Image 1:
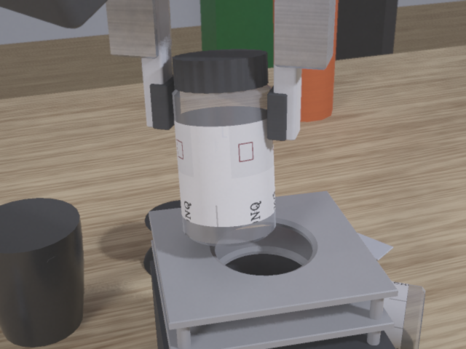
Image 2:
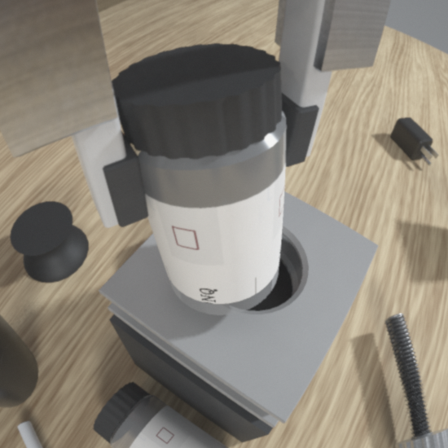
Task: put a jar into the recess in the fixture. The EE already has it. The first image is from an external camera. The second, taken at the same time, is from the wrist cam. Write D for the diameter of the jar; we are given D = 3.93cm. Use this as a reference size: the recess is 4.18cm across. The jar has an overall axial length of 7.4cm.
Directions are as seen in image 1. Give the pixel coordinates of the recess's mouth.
[263, 244]

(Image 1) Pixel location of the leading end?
[229, 230]

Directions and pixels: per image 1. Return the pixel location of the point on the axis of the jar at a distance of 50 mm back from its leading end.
[223, 114]

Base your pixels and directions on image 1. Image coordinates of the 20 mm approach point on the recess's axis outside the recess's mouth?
[263, 203]

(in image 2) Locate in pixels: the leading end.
[223, 269]

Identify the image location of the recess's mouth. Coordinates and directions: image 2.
[252, 260]

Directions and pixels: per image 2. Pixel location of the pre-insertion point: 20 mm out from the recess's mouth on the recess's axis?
[260, 228]

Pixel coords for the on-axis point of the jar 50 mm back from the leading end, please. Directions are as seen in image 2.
[207, 153]

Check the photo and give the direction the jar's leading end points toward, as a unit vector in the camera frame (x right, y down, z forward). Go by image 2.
[0.19, 0.57, 0.80]

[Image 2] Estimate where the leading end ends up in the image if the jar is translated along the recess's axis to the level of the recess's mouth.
[222, 278]

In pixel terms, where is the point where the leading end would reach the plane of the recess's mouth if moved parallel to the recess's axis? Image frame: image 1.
[229, 241]

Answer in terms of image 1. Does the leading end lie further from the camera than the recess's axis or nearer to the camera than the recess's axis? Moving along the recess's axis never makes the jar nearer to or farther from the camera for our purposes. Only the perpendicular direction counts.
further

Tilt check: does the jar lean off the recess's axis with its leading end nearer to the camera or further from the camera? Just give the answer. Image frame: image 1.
nearer

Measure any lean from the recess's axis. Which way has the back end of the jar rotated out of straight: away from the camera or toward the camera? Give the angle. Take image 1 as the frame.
Away from the camera, 10°

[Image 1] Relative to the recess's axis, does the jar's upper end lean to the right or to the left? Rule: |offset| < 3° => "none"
none

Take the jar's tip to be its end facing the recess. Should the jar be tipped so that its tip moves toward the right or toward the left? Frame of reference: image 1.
Its tip should move toward the left.

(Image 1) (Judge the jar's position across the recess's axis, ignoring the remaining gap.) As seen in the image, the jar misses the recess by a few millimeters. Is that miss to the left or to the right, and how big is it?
To the left, 14 mm

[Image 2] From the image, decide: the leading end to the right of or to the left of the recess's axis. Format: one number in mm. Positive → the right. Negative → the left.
-10
